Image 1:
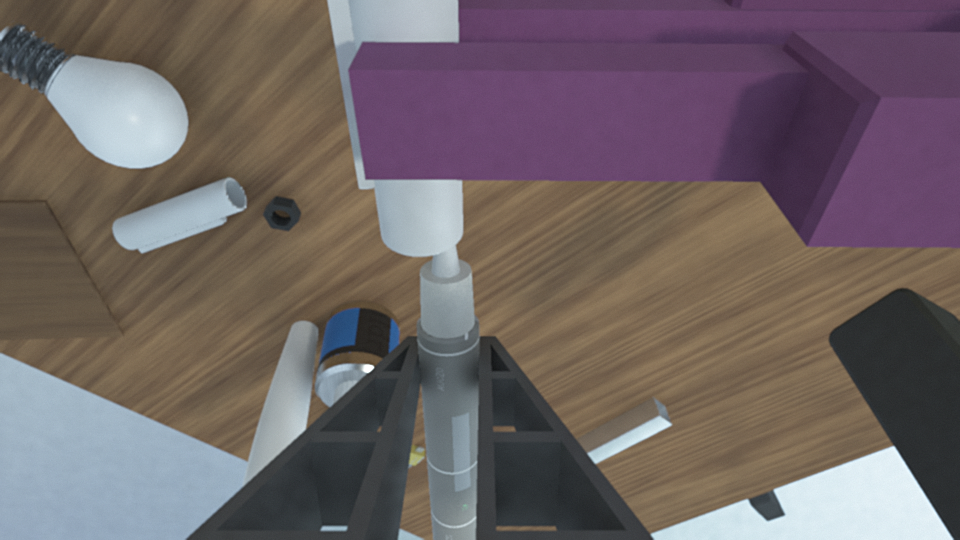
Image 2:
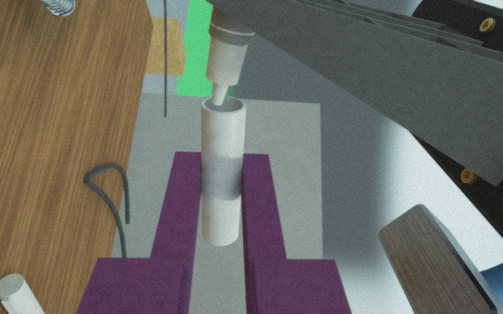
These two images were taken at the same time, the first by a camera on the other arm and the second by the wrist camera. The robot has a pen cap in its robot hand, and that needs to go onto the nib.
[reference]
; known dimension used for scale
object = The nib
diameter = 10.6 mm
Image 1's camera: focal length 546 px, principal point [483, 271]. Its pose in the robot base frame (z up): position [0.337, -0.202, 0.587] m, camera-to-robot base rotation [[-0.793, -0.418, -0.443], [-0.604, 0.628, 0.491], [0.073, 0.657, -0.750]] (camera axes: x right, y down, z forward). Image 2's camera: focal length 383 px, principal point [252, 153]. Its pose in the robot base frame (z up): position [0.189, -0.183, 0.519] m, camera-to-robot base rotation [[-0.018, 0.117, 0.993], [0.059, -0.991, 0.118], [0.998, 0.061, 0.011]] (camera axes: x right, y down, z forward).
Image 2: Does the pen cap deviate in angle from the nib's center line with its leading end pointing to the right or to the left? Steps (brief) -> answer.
Leading end at [223, 104]
50 mm back along its center line: [220, 226]
If it were straight, that would be at [197, 223]
The difference has a component of 22.7 px to the right
At about 2.65 px/mm, that's 22.7 / 2.65 = 8.6 mm
Its rear end leans asin(8.6 / 50) = 10° that way, so its leading end points to the left
Final answer: left
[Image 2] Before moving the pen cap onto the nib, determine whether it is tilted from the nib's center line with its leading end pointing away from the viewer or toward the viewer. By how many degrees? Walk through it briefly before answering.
Leading end at [223, 104]
50 mm back along its center line: [220, 226]
If it were straight, that would be at [197, 223]
The difference has a component of 0.4 px away from the viewer
At about 1.76 px/mm, that's 0.4 / 1.76 = 0.2 mm
Its rear end leans asin(0.2 / 50) = 0° that way
Final answer: 0°
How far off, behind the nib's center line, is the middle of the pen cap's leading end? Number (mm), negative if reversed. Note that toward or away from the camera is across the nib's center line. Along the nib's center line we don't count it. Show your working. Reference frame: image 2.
Image 2: leading end at [223, 104], nib at [216, 103]
Image 1: leading end at [422, 232], nib at [444, 232]
Let g be the gap along the axis, d the offset away from image 2's camera, and s the offset to the right in image 2
s ≈ 2.2 mm
In image 2 it looks -0.2 mm out along the axis: 0.92 g - 0.39 d = -0.2
In image 1 it looks -3.8 mm across the axis (right is positive): -1.0 d - 0.02 s = -3.8
Solving: g = 1.4 mm, d = 3.8 mm
Final answer: +3.8
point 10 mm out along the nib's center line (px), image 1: [442, 179]
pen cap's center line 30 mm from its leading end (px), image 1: [407, 56]
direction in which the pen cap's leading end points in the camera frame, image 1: [-0.01, 0.76, 0.65]
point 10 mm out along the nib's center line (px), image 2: [210, 131]
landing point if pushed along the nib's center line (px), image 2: [224, 100]
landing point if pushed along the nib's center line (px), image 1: [422, 238]
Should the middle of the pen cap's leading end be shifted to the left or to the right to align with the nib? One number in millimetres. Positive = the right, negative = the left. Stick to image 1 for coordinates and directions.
+3.8
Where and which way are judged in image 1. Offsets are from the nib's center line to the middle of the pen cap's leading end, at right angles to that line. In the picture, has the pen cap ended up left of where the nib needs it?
Yes
